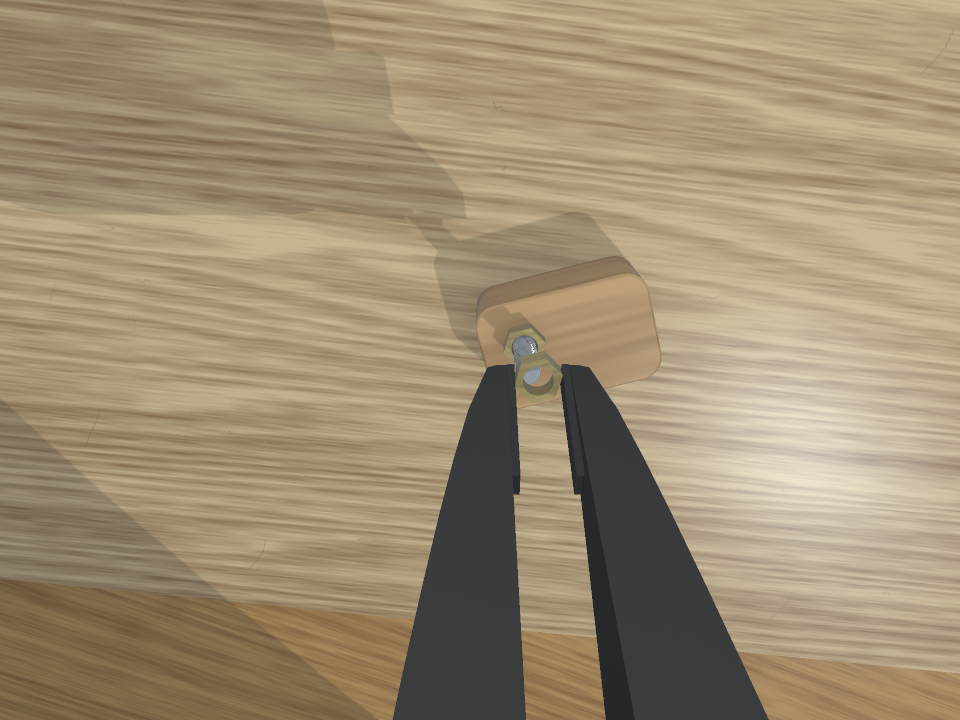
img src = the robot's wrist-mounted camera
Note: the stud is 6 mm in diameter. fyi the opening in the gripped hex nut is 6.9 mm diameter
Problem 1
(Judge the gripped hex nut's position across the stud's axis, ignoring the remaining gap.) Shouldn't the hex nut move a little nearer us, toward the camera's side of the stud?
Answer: No
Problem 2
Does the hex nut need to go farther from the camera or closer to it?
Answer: Farther from the camera, by 1.8 mm.
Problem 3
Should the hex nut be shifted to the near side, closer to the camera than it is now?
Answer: No
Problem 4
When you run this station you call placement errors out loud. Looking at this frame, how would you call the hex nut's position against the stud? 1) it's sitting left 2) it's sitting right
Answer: 2
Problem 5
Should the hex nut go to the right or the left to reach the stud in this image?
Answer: The left
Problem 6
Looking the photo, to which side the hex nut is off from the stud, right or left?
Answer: Right
